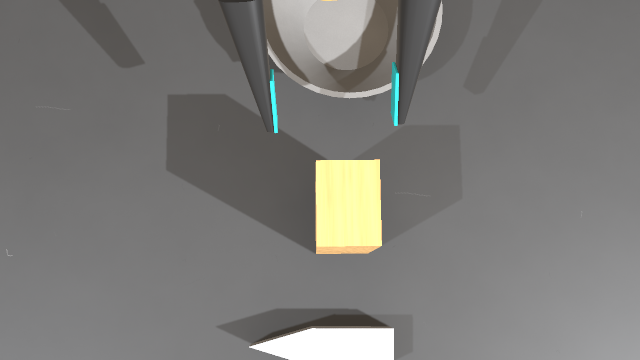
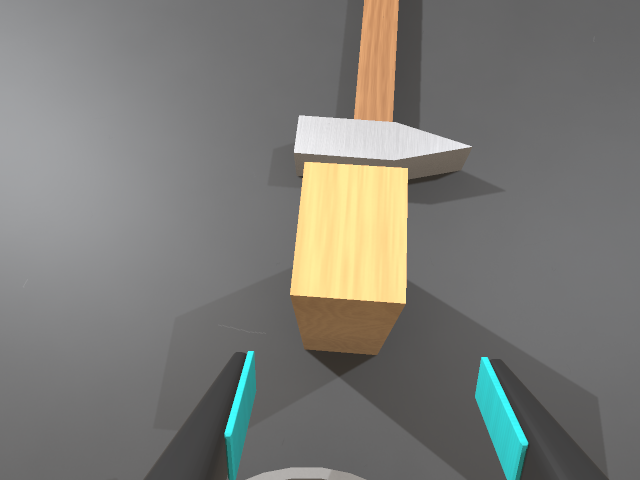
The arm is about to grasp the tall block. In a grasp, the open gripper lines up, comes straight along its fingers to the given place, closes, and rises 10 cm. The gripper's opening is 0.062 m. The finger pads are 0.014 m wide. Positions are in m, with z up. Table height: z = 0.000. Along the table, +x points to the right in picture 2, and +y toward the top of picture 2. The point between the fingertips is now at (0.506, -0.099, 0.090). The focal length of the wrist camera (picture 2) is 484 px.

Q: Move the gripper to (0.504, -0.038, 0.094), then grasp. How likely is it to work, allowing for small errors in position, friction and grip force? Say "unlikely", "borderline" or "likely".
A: borderline
